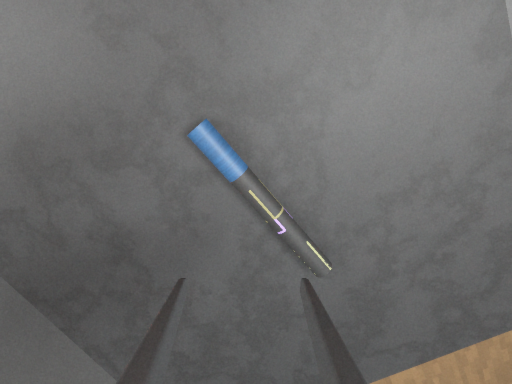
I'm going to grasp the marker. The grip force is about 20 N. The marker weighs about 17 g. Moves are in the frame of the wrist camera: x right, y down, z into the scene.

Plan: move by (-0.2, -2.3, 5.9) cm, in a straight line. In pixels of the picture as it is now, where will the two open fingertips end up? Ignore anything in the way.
(208, 212) and (281, 213)

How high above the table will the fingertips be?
3.4 cm

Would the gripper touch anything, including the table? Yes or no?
No

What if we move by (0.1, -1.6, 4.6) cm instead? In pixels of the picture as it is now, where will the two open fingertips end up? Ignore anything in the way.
(209, 226) and (289, 227)
